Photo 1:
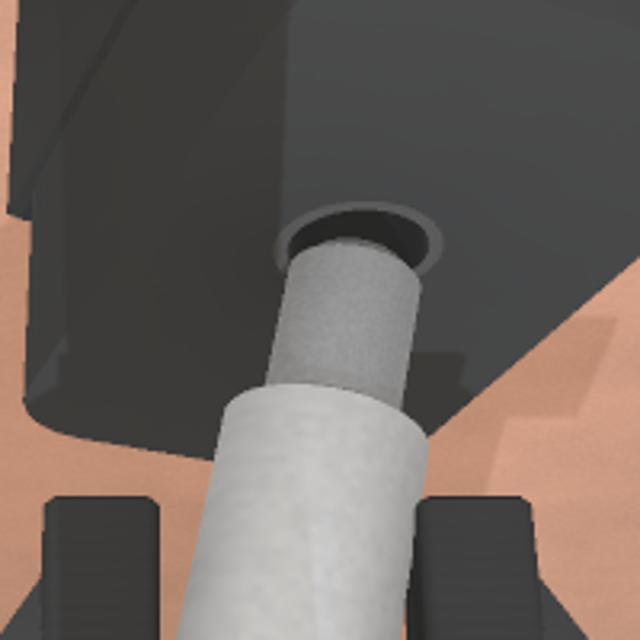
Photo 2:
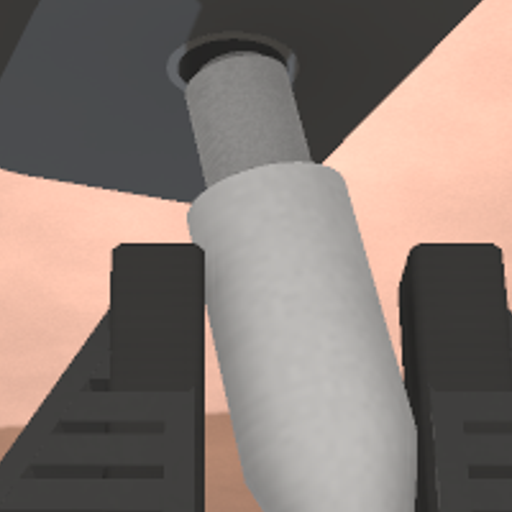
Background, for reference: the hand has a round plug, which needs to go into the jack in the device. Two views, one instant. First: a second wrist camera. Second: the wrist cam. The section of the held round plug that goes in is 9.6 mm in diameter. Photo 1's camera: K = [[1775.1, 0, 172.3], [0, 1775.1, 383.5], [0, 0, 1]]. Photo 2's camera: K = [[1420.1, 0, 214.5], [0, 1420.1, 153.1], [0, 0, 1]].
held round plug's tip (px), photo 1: (357, 263)
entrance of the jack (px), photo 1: (358, 248)
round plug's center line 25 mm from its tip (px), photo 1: (298, 581)
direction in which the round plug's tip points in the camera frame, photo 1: [0.20, -0.87, 0.44]
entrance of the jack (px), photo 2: (232, 68)
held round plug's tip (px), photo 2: (233, 72)
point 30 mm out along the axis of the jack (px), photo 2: (235, 376)
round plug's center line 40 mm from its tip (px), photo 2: (339, 491)
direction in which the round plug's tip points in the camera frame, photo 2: [-0.20, -0.85, 0.48]
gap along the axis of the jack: 0.8 mm
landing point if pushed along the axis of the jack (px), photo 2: (233, 64)
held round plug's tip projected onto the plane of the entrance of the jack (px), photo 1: (357, 253)

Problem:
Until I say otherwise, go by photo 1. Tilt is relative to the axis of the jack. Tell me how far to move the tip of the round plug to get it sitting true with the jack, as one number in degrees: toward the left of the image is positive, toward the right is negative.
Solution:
12°

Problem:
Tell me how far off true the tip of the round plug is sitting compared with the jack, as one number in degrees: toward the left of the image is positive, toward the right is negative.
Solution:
-12°

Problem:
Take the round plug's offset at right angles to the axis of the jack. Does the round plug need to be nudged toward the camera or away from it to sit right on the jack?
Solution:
Toward it

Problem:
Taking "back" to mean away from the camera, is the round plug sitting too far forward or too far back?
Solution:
too far back
